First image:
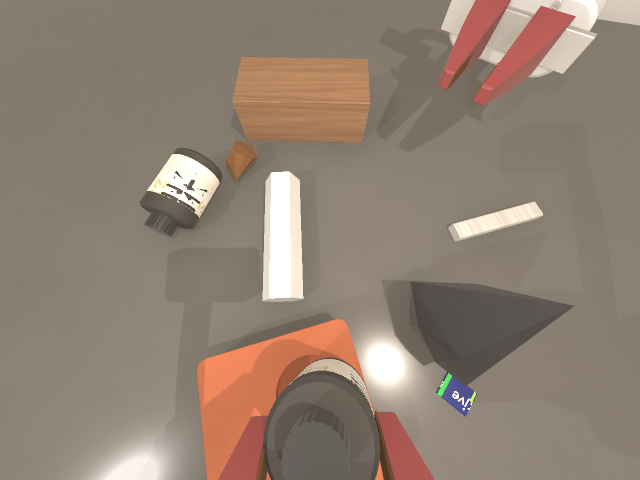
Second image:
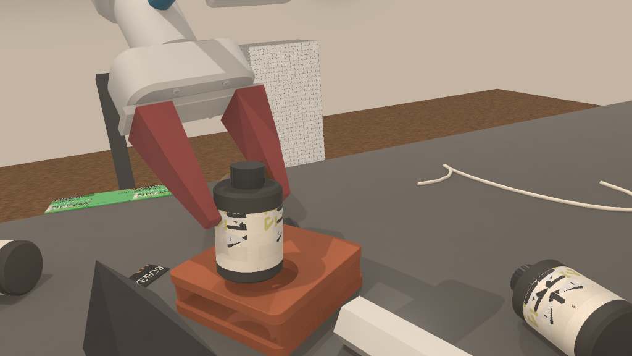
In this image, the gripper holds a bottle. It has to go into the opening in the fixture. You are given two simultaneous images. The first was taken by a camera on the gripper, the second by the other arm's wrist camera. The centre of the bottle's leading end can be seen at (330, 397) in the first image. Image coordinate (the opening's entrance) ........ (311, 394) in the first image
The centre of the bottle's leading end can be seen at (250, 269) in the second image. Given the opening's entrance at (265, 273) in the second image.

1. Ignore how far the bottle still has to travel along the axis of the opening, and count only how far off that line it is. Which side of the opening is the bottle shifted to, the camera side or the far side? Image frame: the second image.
The camera side, 5 mm.
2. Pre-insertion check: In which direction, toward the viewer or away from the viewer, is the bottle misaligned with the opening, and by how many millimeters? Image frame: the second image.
Toward the viewer, 5 mm
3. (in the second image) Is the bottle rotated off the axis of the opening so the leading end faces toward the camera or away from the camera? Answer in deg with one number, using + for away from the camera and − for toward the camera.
-3
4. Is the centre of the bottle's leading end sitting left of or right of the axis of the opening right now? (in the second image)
Left
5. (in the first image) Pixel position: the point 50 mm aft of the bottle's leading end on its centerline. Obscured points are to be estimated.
(321, 436)
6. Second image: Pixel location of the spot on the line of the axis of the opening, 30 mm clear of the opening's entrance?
(260, 231)
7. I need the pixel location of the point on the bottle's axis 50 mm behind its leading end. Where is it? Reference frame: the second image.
(248, 193)
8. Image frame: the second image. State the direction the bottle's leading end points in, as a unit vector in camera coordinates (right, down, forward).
[-0.02, 0.96, 0.27]
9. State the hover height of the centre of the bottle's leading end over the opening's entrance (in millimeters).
8 mm
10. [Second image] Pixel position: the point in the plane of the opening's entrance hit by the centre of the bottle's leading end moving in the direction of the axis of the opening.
(251, 279)
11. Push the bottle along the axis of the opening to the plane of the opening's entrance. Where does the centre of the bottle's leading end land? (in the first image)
(330, 394)
